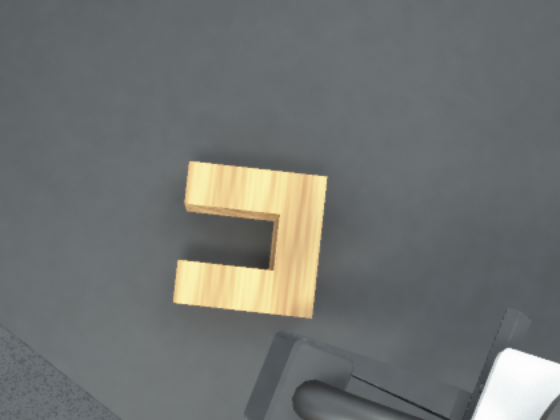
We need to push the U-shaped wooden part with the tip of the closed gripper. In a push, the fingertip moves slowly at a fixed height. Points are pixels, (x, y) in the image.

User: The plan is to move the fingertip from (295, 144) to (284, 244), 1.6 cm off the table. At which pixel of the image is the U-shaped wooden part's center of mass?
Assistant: (256, 242)

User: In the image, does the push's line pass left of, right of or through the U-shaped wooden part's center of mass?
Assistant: Right of it

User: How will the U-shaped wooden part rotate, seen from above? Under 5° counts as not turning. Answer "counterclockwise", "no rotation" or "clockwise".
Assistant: clockwise
